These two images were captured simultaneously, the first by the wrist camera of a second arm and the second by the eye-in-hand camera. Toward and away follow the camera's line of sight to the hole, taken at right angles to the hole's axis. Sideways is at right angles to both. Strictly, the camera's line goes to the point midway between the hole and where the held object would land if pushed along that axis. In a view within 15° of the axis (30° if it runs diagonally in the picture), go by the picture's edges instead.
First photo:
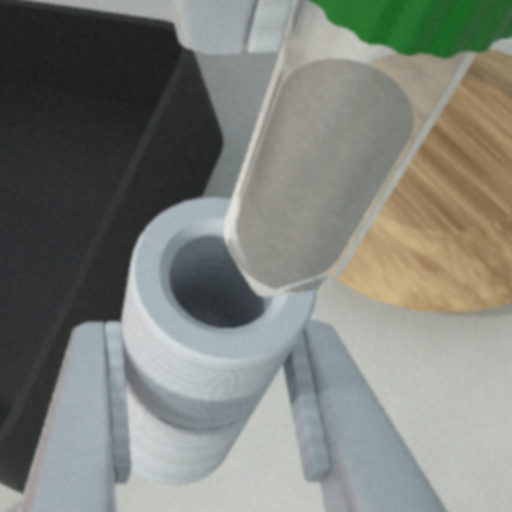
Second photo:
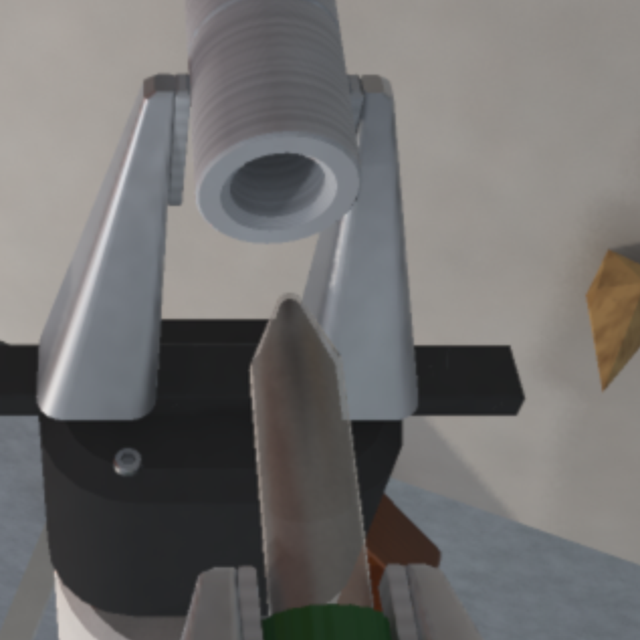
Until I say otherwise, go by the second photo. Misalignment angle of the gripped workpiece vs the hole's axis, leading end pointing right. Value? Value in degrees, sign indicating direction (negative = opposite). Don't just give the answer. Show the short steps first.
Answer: Leading end at [289, 299]
30 mm back along its center line: [311, 523]
If it were straight, that would be at [311, 523]
The difference has a component of 0.0 px right
At about 9.26 px/mm, that's 0.0 / 9.26 = 0.0 mm
Its tail end leans asin(0.0 / 30) = 0° that way
Answer: 0
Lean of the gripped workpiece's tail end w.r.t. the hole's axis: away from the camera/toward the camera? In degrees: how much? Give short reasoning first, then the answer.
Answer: If it were straight, the gripped workpiece would be seen about 55° from end-on
It's seen about 55° from end-on
Its tail end leans 55 - 55 = 0°
Answer: 0°
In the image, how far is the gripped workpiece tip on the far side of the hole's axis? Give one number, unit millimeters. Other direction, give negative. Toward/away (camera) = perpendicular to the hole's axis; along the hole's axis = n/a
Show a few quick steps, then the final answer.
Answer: The second photo: leading end at [289, 299], hole at [278, 193]
The first photo: leading end at [264, 284], hole at [223, 274]
Let g be the gap along the axis, d the offset away from the second photo's camera, and s the offset to the right in the second photo
s ≈ 0.0 mm
In the second photo it looks 12.8 mm out along the axis: 0.76 g + 0.65 d = 12.8
In the first photo it looks 0.5 mm out along the axis: 0.47 g - 0.71 d + 0.52 s = 0.5
Solving: g = 11.1 mm, d = 6.7 mm
Answer: 6.7
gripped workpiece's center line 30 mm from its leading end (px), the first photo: [354, 91]
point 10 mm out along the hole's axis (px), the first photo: [239, 230]
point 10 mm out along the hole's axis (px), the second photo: [284, 259]
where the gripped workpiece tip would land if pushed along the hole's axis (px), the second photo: [281, 227]
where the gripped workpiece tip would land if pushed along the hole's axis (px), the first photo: [243, 329]
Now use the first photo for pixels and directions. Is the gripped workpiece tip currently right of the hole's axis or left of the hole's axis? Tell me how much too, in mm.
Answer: right, 4.1 mm
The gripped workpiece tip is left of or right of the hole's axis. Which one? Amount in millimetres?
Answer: right, 4.1 mm
